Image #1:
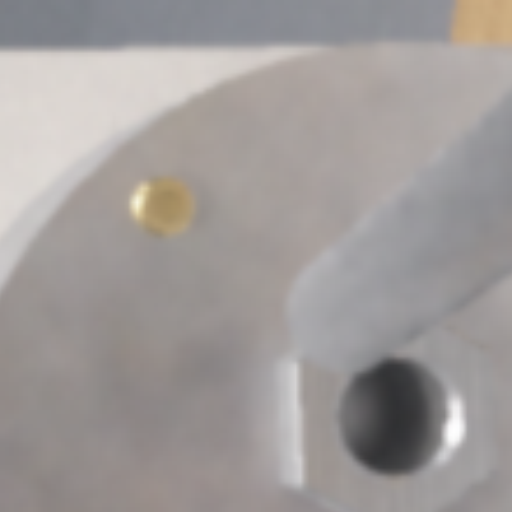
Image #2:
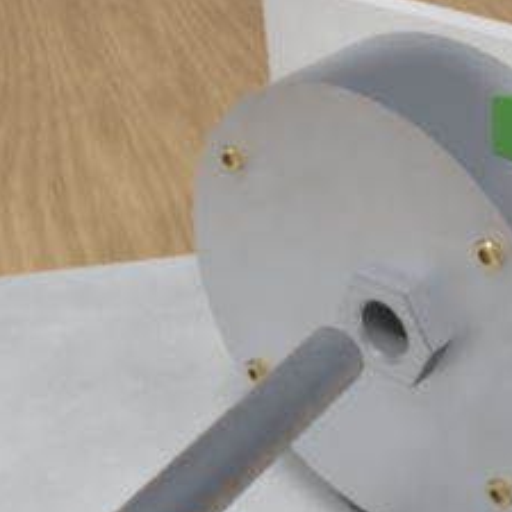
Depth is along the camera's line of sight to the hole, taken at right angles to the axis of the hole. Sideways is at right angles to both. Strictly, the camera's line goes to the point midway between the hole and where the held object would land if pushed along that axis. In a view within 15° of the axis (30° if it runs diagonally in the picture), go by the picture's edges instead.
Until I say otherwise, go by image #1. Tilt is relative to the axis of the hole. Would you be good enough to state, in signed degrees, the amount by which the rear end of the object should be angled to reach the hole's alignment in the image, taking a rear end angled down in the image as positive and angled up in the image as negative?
+11°

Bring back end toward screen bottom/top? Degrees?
Toward screen bottom, 11°

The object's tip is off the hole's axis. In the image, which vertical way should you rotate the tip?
Up

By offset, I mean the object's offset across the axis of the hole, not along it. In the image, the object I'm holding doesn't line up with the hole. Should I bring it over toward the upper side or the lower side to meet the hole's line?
lower

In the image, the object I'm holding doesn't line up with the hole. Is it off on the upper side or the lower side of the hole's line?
upper

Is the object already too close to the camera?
Yes
